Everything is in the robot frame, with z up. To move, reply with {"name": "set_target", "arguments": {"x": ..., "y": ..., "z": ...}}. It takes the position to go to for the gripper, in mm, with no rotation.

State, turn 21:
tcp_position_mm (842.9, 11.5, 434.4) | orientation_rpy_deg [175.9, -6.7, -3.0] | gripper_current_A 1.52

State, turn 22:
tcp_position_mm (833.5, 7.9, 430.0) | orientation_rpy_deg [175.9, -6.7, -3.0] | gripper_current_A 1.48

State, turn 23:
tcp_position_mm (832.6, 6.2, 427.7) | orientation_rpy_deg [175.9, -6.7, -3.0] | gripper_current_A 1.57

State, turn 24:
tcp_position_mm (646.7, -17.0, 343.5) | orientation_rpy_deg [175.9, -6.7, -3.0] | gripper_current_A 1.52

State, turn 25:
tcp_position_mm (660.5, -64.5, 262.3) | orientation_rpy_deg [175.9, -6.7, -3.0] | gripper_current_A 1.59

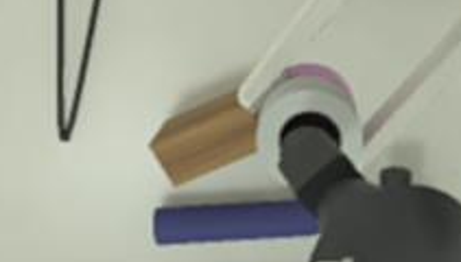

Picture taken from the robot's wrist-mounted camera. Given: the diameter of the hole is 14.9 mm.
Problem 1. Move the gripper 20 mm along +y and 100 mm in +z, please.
{"name": "set_target", "arguments": {"x": 660.5, "y": -44.5, "z": 362.3}}
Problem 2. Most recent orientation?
[175.9, -6.7, -3.0]
